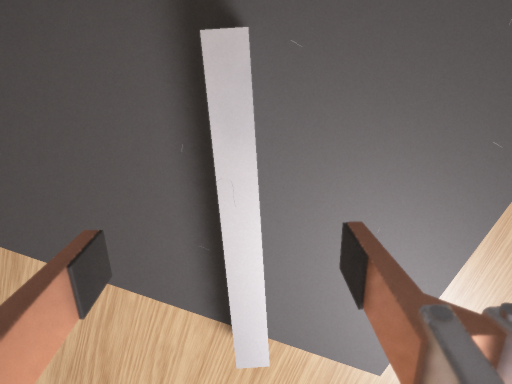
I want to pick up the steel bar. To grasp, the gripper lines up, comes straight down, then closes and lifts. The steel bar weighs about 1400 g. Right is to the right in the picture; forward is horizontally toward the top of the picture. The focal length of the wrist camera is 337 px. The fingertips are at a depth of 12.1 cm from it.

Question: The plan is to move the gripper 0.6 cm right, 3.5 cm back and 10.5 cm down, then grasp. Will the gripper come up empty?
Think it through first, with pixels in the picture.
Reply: Open fingertips: [183, 219] and [304, 215]
Their height above the table: 1.7 cm
Way in: clear.
The fingers overlap it by 1.2 cm from their tips.
Width at the pads: 2.6 cm
Once gripped, the pads press on it head-on.
Weight: about 1400 g
Center of mass: [241, 220], 0.3 cm horizontally from the middle of where it's gripped
The pads can hold that.
Answer: No
